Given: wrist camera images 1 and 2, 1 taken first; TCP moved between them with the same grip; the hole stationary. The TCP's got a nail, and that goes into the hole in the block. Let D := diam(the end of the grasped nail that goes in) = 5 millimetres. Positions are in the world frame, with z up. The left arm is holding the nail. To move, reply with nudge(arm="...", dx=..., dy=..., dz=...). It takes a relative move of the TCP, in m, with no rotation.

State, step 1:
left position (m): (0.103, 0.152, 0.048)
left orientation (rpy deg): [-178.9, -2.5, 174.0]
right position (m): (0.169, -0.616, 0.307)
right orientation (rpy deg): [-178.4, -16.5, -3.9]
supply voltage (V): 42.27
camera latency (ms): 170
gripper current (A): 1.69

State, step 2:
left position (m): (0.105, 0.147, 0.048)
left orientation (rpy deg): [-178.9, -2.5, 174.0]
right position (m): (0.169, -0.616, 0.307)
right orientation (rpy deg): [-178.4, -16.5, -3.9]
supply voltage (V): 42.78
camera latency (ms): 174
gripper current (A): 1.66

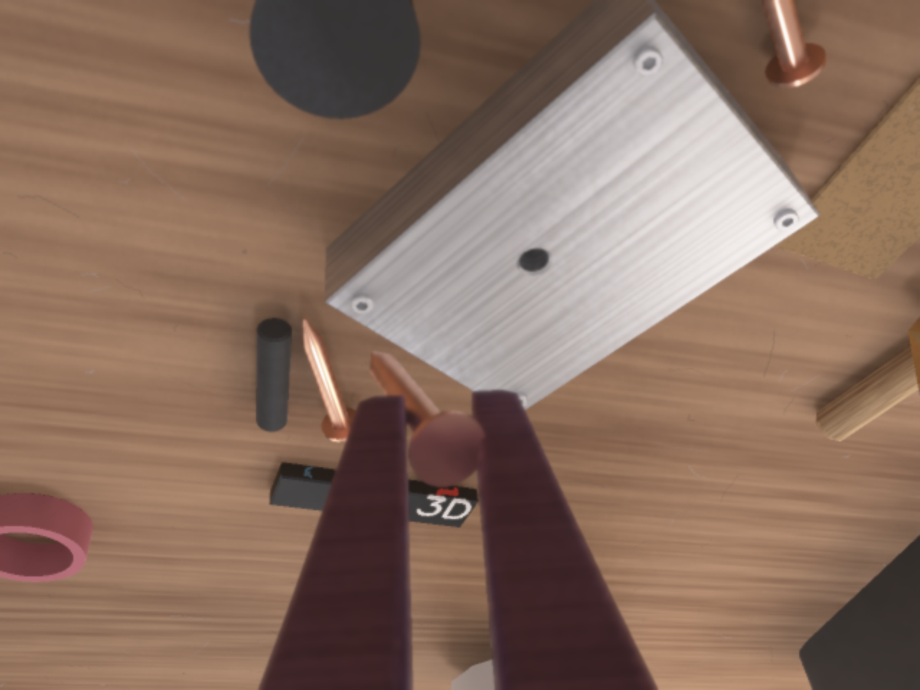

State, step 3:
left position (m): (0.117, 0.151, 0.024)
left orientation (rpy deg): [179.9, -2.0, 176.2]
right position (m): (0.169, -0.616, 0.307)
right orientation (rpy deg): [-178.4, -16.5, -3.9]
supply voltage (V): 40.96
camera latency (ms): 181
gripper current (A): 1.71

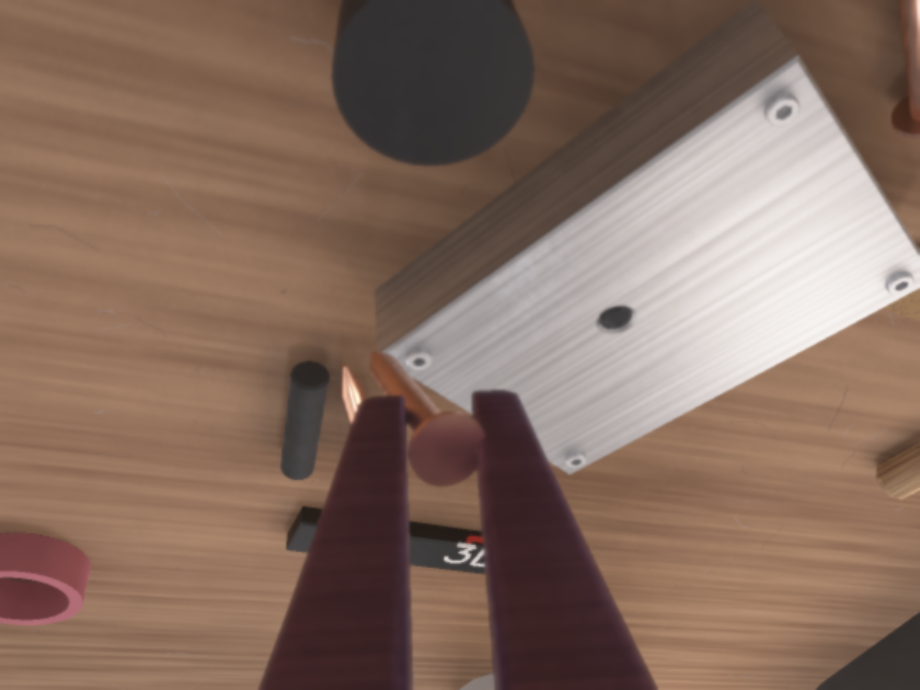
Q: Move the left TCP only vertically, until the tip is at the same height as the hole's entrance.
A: nudge(arm="left", dx=0.000, dy=0.000, dz=-0.002)

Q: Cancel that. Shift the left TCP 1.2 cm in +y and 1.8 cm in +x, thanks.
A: nudge(arm="left", dx=0.018, dy=0.012, dz=0.000)
